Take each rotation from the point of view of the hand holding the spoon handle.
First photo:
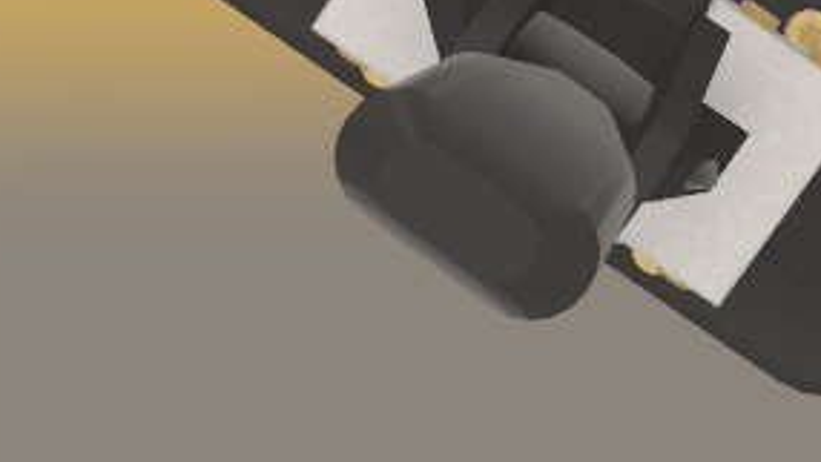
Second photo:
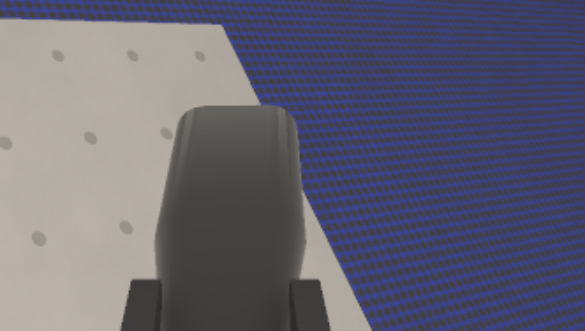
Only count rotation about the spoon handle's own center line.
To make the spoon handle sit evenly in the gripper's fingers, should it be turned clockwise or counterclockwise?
clockwise
